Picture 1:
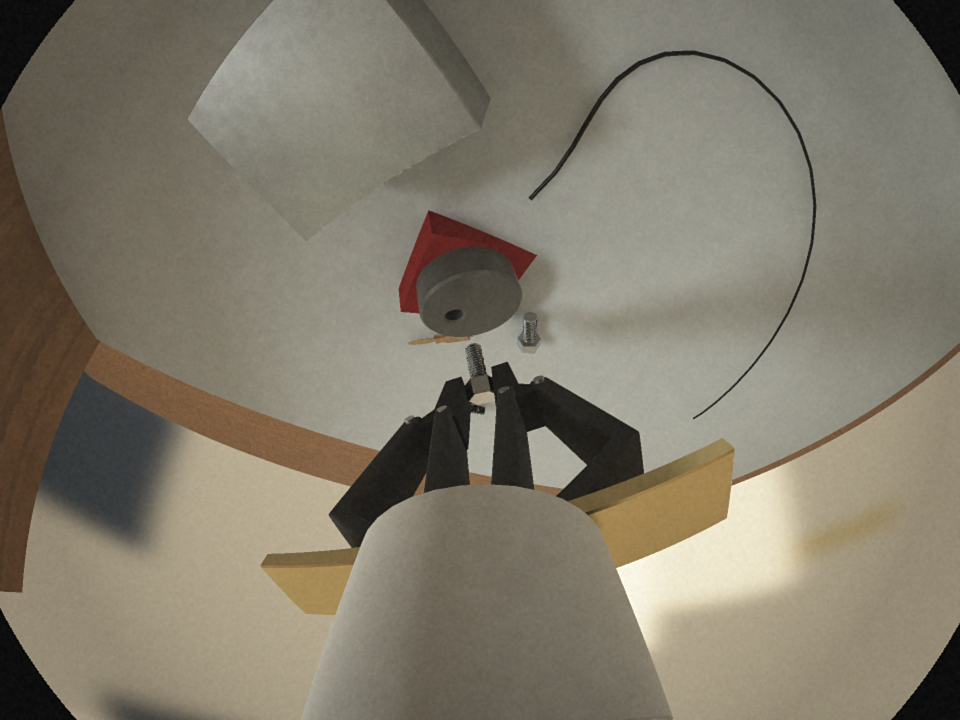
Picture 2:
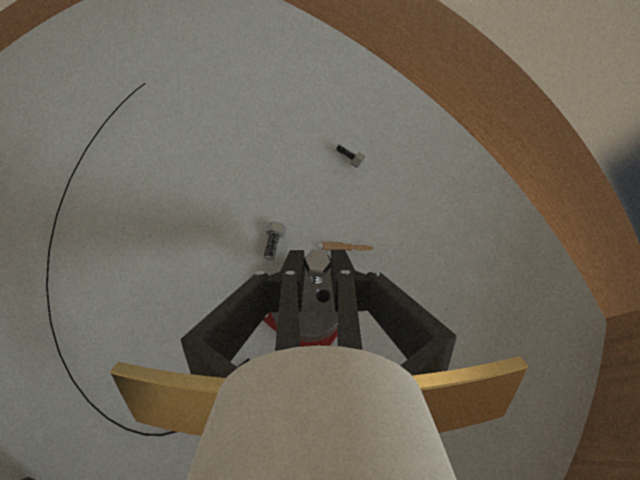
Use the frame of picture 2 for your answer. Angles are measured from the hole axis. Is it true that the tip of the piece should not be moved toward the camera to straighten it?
No
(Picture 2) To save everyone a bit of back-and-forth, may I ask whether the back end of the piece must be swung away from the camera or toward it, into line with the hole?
Away
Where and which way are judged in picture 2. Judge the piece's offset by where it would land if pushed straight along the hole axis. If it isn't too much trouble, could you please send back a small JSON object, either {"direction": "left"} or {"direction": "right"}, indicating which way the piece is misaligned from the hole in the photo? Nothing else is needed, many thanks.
{"direction": "left"}
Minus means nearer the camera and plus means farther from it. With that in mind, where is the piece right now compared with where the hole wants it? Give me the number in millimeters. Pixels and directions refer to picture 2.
+5.3 mm
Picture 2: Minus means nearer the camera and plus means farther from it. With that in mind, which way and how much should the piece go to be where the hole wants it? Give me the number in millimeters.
-5.3 mm
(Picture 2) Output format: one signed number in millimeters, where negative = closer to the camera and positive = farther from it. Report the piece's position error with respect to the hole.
5.3
